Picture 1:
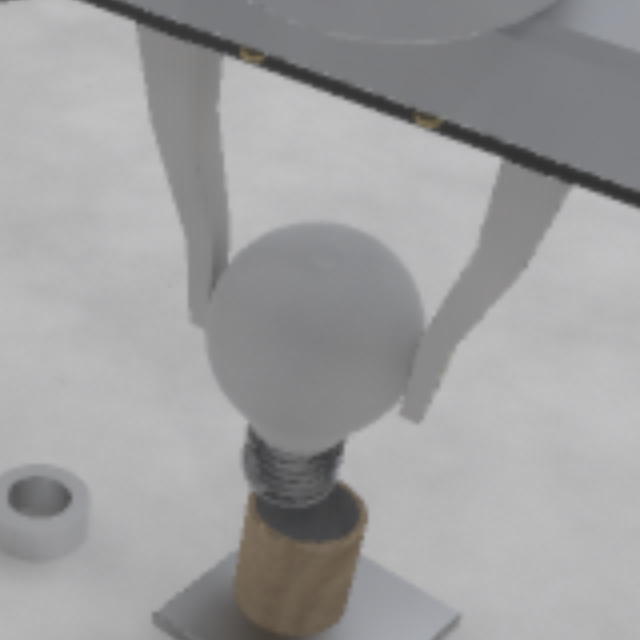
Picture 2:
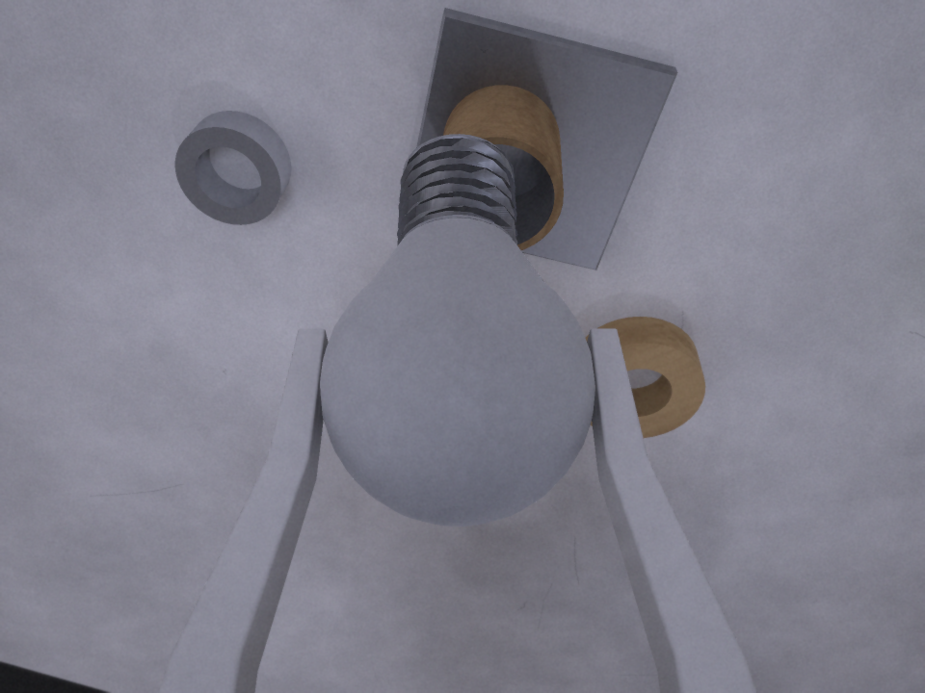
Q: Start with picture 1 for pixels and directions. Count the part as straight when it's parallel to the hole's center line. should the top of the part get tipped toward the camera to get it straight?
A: no
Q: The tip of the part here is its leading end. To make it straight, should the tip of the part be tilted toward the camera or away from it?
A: The tip should be tilted 17° toward the camera.
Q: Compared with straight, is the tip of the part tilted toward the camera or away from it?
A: The tip is tilted 17° away from the camera.
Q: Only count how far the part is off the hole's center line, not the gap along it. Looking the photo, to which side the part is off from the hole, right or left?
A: Left
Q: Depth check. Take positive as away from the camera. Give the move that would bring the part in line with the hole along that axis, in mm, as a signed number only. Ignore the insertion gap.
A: -9.4
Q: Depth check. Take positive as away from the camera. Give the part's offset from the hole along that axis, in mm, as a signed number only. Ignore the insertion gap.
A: +9.4
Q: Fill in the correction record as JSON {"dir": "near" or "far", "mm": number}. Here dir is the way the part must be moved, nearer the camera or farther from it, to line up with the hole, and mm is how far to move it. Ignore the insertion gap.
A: {"dir": "near", "mm": 9.4}
